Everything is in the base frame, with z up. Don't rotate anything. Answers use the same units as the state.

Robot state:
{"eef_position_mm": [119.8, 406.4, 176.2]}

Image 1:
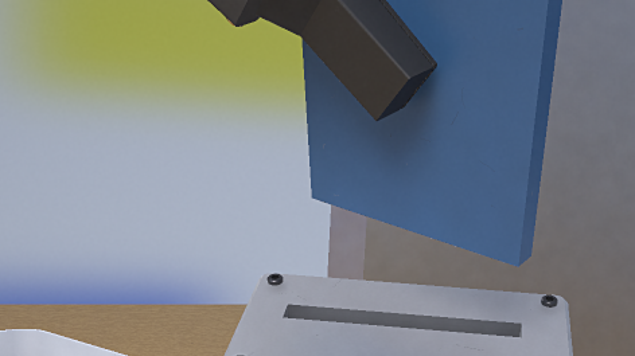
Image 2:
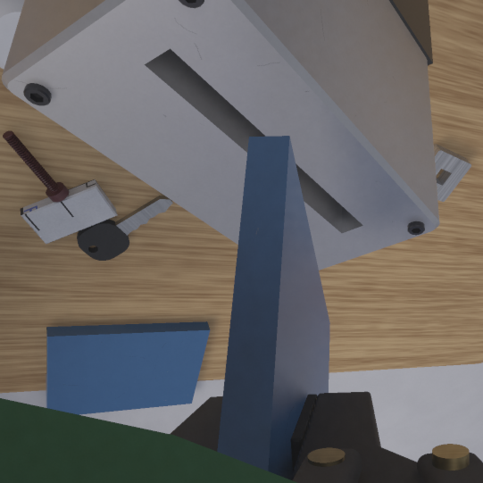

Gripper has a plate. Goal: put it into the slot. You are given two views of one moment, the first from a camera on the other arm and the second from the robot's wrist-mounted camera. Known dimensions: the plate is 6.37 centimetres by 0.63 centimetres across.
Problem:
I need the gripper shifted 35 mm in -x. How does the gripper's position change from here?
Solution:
[-35.0, 0.0, 0.0]
